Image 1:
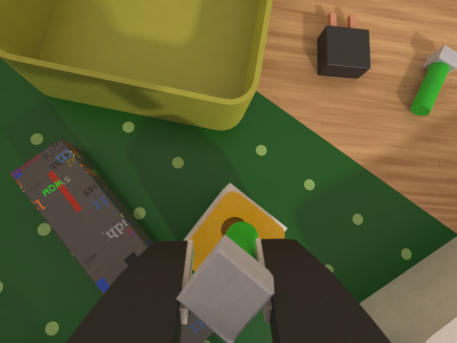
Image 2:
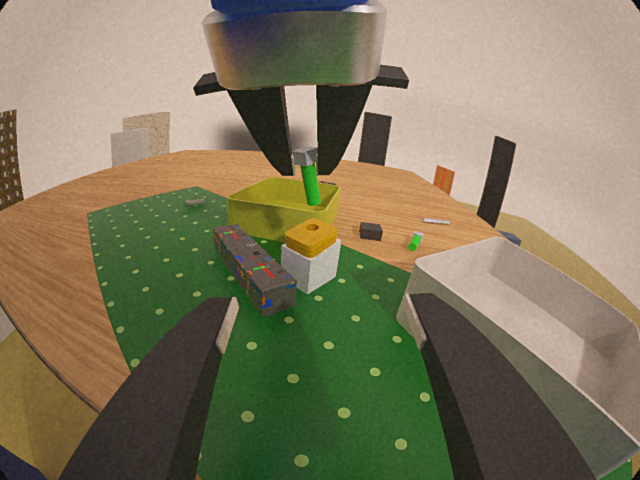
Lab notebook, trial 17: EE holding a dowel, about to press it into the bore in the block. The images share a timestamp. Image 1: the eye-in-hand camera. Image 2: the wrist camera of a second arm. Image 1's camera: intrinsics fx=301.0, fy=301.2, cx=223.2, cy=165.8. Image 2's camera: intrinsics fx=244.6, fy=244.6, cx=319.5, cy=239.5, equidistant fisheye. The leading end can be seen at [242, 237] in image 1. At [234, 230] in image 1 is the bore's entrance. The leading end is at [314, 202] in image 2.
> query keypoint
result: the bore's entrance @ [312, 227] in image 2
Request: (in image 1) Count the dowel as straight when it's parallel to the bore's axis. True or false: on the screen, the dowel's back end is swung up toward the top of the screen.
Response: False
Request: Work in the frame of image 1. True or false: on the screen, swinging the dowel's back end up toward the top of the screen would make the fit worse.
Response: False
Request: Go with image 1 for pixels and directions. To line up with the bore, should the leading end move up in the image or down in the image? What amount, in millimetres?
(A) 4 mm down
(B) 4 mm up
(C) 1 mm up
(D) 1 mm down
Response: D
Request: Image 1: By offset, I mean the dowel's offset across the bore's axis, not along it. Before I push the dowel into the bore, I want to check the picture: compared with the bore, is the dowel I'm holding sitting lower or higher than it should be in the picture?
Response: higher
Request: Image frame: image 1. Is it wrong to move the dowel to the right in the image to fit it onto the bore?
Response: Yes
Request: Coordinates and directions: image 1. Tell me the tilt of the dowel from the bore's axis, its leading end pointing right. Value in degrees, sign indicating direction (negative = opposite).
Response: 8
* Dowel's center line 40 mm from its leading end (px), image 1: [224, 295]
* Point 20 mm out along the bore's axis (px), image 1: [237, 242]
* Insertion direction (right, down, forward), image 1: [0.00, 0.04, 1.00]
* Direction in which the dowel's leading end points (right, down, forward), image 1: [0.14, -0.02, 0.99]
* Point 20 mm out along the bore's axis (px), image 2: [311, 203]
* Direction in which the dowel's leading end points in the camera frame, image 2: [0.15, 0.80, 0.58]
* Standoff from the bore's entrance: 20 mm
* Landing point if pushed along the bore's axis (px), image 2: [314, 226]
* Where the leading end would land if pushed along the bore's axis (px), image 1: [238, 227]
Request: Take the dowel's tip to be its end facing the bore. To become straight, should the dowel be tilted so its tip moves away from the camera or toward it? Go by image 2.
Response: It should be tilted so its tip moves toward the camera.
